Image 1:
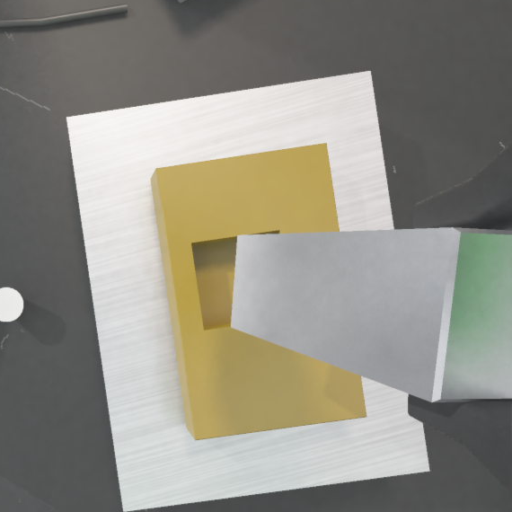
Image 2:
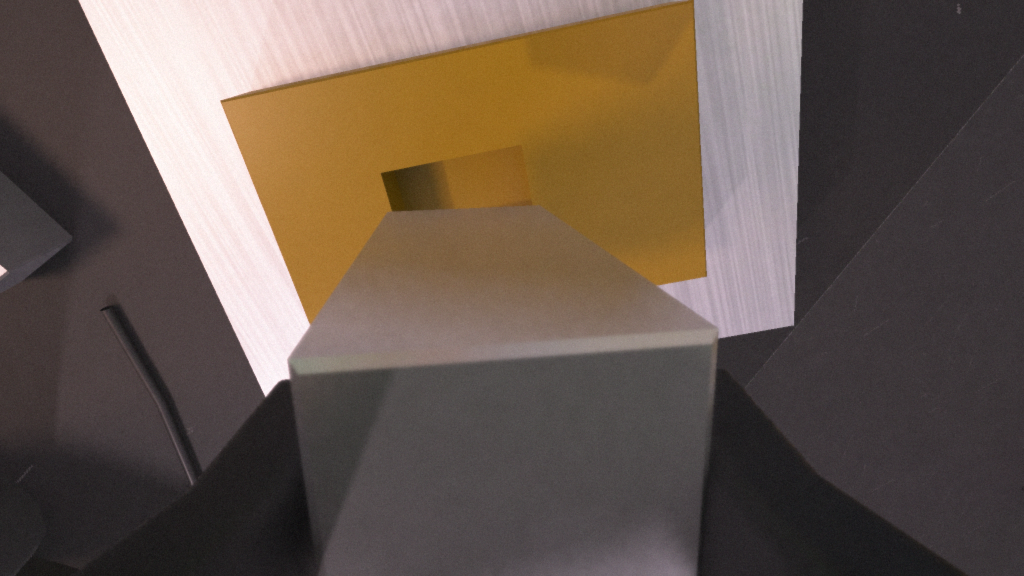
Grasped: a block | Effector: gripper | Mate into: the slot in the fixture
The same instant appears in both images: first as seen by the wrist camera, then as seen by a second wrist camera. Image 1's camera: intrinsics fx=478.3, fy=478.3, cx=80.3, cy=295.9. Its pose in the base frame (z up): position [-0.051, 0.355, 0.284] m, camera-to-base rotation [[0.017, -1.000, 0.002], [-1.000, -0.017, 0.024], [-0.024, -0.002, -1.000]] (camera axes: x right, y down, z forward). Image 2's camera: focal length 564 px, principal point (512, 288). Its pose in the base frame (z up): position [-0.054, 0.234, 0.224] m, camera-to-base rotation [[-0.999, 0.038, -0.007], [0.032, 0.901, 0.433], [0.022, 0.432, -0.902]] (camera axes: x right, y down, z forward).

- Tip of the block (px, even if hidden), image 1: (275, 282)
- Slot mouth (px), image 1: (241, 280)
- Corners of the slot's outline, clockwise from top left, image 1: (191, 242), (279, 229), (292, 317), (203, 330)
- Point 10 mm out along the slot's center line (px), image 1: (248, 279)
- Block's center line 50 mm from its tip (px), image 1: (379, 298)
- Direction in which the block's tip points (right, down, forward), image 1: [-0.15, -0.11, 0.98]
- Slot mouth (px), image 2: (466, 226)
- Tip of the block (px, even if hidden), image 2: (468, 280)
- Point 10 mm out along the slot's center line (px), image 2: (464, 238)
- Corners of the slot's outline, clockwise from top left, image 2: (380, 172), (521, 144), (545, 274), (418, 298)
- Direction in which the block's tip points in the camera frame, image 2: [-0.12, -0.26, 0.96]
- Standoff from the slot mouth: 38.7 mm
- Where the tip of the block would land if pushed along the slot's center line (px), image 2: (474, 224)
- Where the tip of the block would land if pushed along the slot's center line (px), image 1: (242, 285)
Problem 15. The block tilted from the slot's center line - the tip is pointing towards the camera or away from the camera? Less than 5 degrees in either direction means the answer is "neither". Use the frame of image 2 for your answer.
Away
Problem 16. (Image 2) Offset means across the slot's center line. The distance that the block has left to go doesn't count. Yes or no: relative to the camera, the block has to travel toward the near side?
No
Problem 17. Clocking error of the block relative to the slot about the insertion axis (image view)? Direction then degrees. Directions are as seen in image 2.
CW 10 deg
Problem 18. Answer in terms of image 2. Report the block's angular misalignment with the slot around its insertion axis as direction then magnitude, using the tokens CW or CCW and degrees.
CW 10
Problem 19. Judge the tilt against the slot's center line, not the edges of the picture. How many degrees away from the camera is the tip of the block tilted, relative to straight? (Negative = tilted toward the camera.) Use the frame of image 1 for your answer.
-10°
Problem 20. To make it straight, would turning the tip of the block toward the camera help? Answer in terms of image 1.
No
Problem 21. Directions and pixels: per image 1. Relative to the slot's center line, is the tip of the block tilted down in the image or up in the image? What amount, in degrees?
Up, 7 degrees
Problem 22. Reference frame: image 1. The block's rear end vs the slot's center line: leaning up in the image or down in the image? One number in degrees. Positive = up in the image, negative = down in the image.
-7
